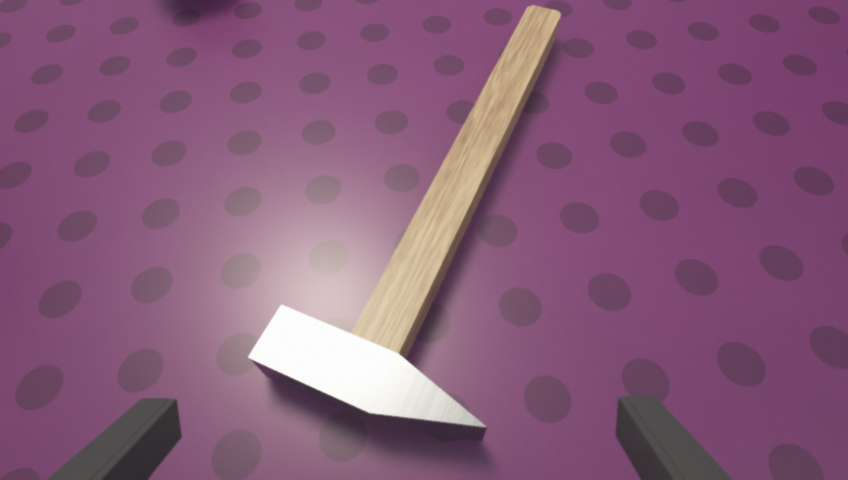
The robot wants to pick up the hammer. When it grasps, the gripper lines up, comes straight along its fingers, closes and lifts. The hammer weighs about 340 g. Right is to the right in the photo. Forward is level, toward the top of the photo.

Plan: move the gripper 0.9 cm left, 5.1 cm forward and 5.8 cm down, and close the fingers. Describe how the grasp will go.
It slips out of the fingers as they lift.

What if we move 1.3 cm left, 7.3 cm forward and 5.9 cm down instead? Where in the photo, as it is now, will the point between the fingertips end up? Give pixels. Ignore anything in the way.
(379, 270)

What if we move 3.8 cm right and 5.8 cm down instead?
(520, 458)
